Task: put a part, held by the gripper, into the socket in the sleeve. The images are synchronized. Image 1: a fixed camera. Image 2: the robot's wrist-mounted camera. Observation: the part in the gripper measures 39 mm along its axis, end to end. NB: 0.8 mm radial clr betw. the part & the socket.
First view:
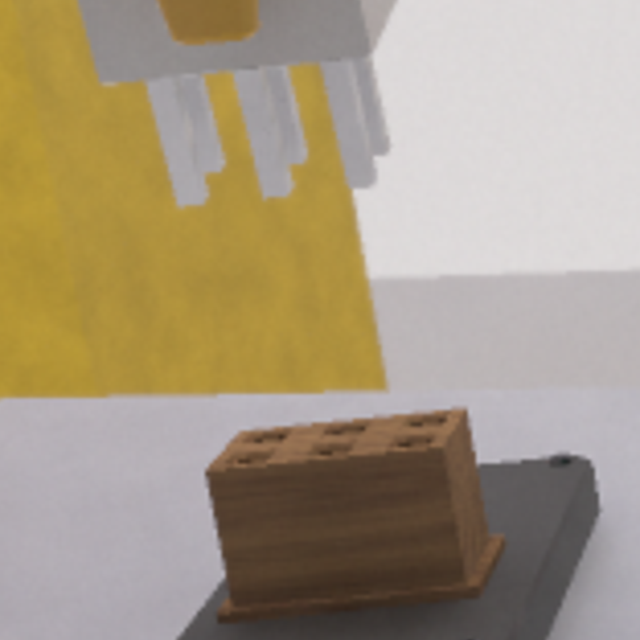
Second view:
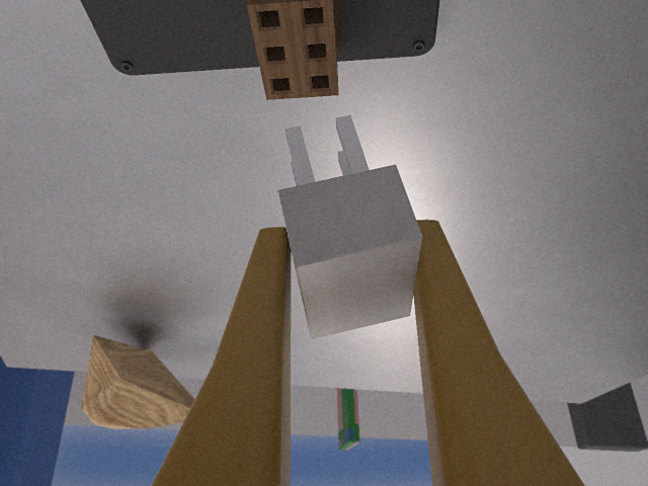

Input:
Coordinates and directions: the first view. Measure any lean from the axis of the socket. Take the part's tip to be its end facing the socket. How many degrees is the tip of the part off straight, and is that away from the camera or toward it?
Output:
11°, away from the camera

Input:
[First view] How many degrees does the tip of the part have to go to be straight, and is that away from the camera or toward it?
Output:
11°, toward the camera

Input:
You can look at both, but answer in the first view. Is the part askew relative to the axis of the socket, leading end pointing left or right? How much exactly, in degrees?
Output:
right, 3°

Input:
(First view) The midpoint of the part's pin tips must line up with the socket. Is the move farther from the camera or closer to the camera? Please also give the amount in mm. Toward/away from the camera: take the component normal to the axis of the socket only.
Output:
farther, 7 mm

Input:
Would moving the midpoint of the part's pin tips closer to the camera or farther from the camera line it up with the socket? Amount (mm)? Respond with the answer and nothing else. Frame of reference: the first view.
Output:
farther, 7 mm

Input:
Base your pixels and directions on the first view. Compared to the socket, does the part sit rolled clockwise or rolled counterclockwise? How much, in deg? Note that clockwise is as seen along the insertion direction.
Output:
clockwise, 1°
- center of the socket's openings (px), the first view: [338, 438]
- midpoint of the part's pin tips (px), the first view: [286, 175]
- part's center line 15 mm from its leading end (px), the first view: [261, 74]
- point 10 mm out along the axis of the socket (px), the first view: [326, 372]
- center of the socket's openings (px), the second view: [296, 54]
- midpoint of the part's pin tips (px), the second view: [321, 159]
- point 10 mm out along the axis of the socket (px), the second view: [296, 79]
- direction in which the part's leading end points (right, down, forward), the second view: [-0.22, -0.83, 0.51]
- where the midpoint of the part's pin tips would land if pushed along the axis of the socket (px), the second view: [319, 49]
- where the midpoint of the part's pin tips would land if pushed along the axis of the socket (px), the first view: [337, 449]
